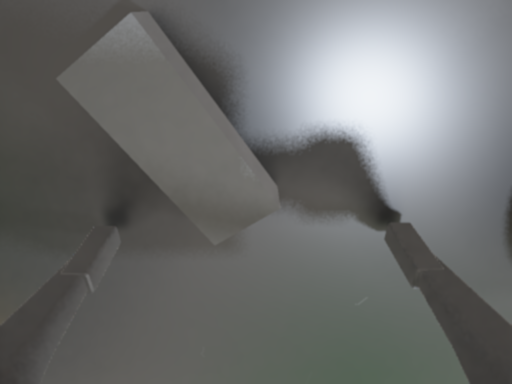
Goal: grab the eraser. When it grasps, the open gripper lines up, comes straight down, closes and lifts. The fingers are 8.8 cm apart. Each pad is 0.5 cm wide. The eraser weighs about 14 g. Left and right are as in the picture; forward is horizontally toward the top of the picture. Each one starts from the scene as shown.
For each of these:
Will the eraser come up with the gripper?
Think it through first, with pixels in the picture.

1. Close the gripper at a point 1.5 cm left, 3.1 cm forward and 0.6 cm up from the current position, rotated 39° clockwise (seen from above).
Open fingertips: (31, 42) and (315, 234)
Their height above the table: 1.0 cm
Way in: clear.
The fingers overlap it by 0.3 cm from their tips.
Width at the pads: 6.2 cm
Once gripped, the pads press on it head-on.
Weight: about 14 g
Center of mass: (185, 141), 0.0 cm horizontally from the middle of where it's gripped
The pads can hold that.
Answer: Yes.

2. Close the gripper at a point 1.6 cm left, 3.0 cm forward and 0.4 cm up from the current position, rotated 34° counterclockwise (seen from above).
Open fingertips: (83, 226) and (336, 57)
Their height above the table: 0.7 cm
Way in: clear.
The fingers overlap it by 0.5 cm from their tips.
Width at the pads: 2.3 cm
Once gripped, the pads press on it head-on.
Weight: about 14 g
Center of mass: (185, 141), 0.4 cm horizontally from the middle of where it's gripped
The pads can hold that.
Answer: Yes.

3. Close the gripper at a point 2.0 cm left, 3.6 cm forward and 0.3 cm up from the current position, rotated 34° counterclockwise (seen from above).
Open fingertips: (68, 211) and (323, 27)
Their height above the table: 0.7 cm
Way in: clear.
The fingers overlap it by 0.6 cm from their tips.
Width at the pads: 2.2 cm
Once gripped, the pads press on it head-on.
Weight: about 14 g
Center of mass: (185, 141), 0.3 cm horizontally from the middle of where it's gripped
The pads can hold that.
Answer: Yes.

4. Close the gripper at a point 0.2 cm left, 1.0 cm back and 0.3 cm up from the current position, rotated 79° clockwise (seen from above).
Open fingertips: (213, 142) and (269, 342)
Their height above the table: 0.7 cm
Way in: a finger hits the eraser at (191, 127).
Answer: No.

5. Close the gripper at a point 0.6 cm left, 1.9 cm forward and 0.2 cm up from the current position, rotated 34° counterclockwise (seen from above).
Open fingertips: (125, 249) and (367, 98)
Their height above the table: 0.5 cm
Way in: clear.
The fingers overlap it by 0.7 cm from their tips.
Width at the pads: 2.3 cm
Once gripped, the pads press on it head-on.
Weight: about 14 g
Center of mass: (185, 141), 1.8 cm horizontally from the middle of where it's gripped
The pads can hold that.
Answer: Yes.

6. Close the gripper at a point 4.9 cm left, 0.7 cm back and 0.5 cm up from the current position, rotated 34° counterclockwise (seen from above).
Open fingertips: (19, 312) and (210, 192)
Their height above the table: 0.9 cm
Way in: a finger hits the eraser at (221, 178).
Answer: No.

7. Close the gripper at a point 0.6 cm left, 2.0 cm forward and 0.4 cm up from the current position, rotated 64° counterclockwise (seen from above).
Open fingertips: (180, 285) and (307, 34)
Their height above the table: 0.8 cm
Way in: clear.
The fingers overlap it by 0.5 cm from their tips.
Width at the pads: 2.9 cm
Once gripped, the pads press on it about 20° from head-on.
Weight: about 14 g
Center of mass: (185, 141), 2.0 cm horizontally from the middle of where it's gripped
The pads can hold that.
Answer: Yes.

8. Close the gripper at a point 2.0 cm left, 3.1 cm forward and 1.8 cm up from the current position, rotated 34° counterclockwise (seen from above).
Open fingertips: (46, 256) and (334, 62)
Their height above the table: 2.2 cm
Way in: clear.
Between the pads: nothing. They close 0.9 cm short of it.
Answer: No.
